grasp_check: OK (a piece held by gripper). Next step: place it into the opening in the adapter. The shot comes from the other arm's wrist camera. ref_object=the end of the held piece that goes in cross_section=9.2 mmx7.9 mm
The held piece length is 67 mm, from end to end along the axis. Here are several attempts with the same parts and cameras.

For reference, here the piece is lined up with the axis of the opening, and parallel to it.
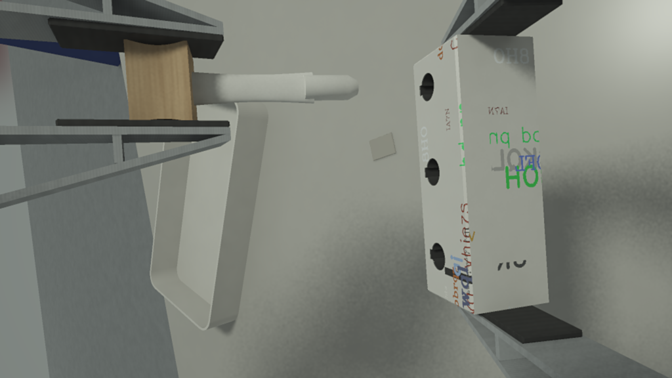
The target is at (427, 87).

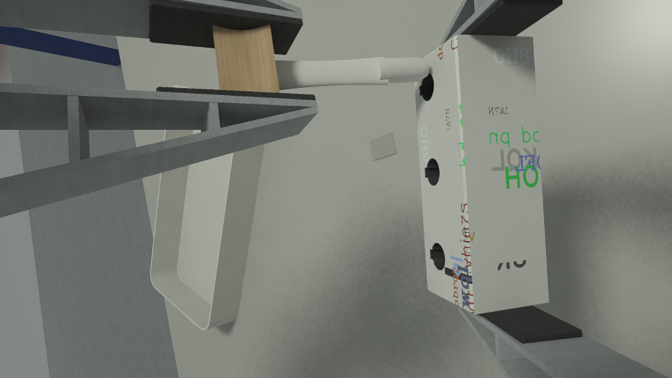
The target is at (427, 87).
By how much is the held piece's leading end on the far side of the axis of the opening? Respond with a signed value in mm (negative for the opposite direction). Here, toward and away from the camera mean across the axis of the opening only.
-2
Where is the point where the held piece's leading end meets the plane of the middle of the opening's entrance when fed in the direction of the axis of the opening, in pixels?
(431, 69)
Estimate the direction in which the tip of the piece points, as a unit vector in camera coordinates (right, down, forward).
[0.96, -0.11, 0.25]

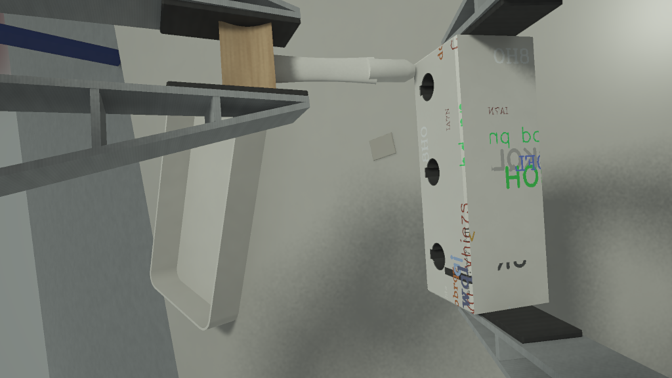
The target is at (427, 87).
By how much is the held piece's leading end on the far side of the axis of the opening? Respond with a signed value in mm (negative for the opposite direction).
10
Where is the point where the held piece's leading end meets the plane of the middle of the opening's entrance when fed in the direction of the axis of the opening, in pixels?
(415, 71)
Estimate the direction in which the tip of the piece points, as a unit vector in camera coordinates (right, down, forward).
[0.97, -0.06, 0.25]

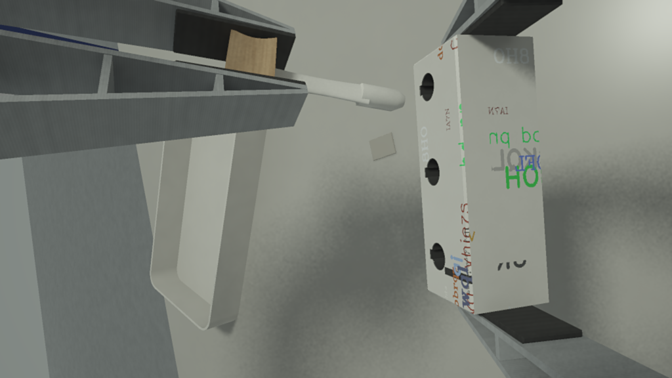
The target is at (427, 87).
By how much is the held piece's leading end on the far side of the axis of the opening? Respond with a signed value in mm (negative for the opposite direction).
19
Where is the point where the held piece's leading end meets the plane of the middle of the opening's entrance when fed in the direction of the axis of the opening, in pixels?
(404, 101)
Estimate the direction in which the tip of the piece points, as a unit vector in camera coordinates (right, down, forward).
[0.96, 0.11, 0.24]

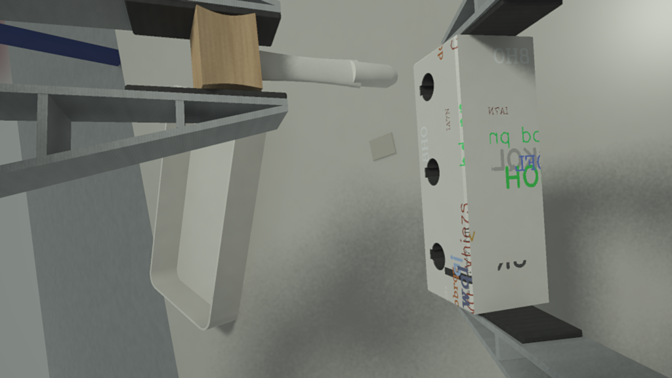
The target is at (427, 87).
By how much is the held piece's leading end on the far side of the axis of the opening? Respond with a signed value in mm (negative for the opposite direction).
8
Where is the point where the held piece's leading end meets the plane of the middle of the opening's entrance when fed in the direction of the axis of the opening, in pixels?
(417, 77)
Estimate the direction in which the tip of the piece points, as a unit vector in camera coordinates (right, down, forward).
[0.90, -0.05, 0.44]

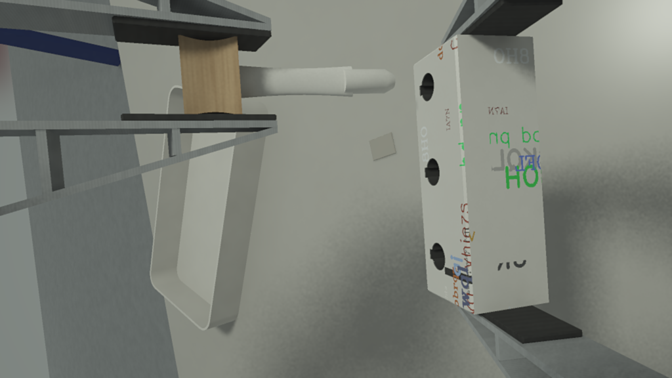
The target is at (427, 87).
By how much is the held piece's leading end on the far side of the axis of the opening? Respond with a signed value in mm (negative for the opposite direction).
2
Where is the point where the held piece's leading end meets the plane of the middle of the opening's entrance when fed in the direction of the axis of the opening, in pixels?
(424, 81)
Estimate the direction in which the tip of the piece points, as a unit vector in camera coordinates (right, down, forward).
[0.97, -0.07, 0.24]

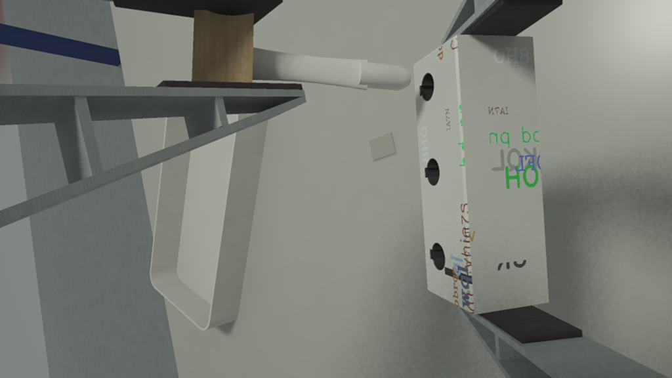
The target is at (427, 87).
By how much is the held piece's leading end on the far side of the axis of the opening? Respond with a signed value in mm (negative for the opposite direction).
-2
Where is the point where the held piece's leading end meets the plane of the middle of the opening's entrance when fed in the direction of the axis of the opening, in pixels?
(430, 79)
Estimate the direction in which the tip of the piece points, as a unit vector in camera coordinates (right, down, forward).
[0.97, 0.03, 0.24]

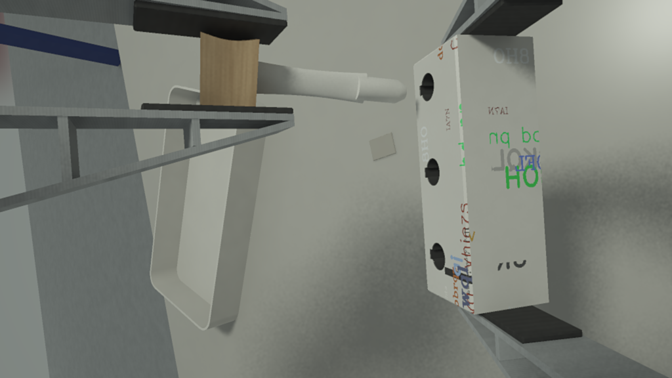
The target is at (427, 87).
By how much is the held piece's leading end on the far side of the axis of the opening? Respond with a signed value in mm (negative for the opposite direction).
3
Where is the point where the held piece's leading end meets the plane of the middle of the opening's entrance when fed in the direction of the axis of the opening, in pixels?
(422, 92)
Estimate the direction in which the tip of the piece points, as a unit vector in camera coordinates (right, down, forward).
[0.96, 0.03, 0.28]
